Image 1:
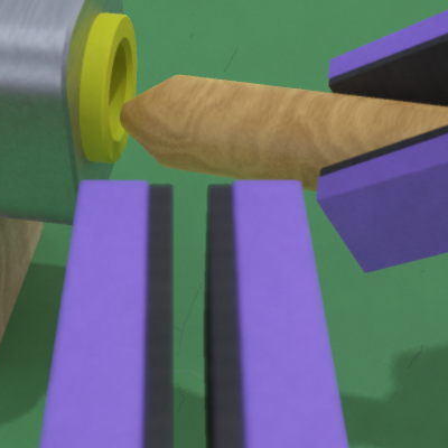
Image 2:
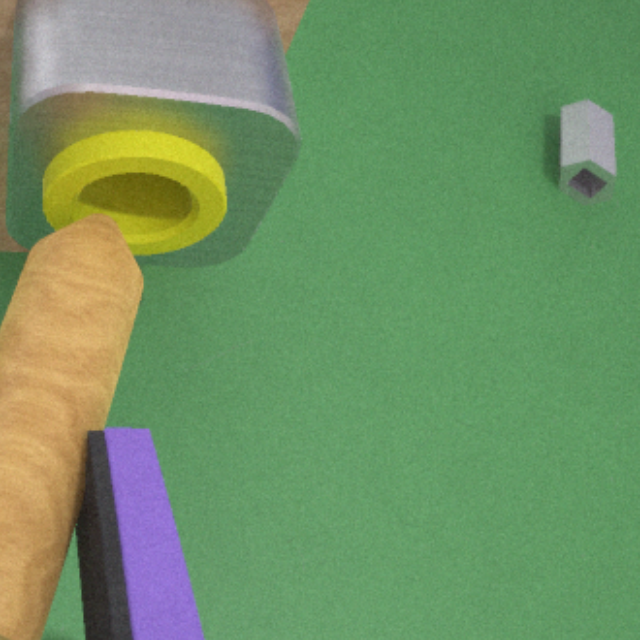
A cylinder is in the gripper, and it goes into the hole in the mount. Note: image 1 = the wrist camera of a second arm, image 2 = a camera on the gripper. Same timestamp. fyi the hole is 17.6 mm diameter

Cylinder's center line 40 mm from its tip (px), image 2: (27, 447)
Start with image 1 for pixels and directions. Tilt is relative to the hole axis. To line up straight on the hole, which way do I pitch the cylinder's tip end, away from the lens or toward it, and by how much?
Toward the lens, 18°
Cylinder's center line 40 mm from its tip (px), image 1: (324, 142)
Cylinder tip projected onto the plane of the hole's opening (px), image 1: (116, 113)
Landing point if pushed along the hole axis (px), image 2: (101, 214)
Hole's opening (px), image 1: (121, 90)
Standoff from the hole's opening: 2.1 mm
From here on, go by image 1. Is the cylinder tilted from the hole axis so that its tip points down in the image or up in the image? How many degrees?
Up, 2 degrees
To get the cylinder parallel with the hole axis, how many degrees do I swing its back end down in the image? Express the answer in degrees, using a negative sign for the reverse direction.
-2
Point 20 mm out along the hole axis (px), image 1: (224, 99)
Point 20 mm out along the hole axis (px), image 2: (138, 327)
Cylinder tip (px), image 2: (101, 225)
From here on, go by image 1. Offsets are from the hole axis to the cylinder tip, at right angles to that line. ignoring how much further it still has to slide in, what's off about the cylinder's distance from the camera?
it's too close
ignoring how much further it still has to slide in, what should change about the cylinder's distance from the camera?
make it farther
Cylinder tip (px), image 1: (126, 115)
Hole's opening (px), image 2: (134, 210)
